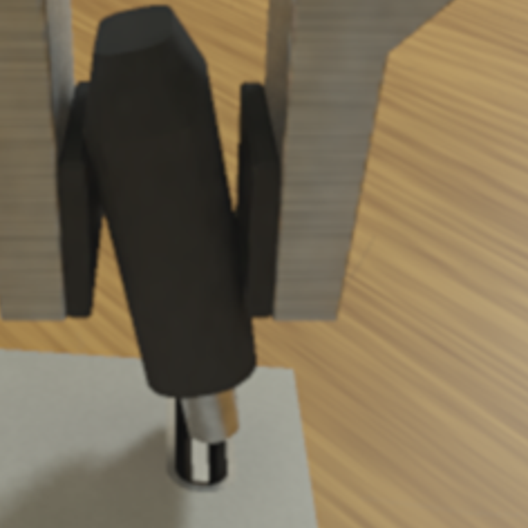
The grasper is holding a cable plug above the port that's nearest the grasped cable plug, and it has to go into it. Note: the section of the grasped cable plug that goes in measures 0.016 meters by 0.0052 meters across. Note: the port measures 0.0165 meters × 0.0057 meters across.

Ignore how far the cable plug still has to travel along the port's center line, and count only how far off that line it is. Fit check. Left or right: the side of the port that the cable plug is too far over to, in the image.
Right

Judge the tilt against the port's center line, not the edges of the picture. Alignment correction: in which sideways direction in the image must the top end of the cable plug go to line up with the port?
Right
